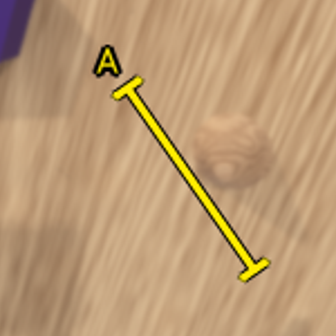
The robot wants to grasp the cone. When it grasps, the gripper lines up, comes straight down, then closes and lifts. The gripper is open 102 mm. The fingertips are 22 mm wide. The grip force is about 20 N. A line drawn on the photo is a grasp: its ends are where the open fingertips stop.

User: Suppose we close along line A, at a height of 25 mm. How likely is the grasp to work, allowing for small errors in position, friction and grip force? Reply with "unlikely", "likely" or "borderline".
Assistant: unlikely
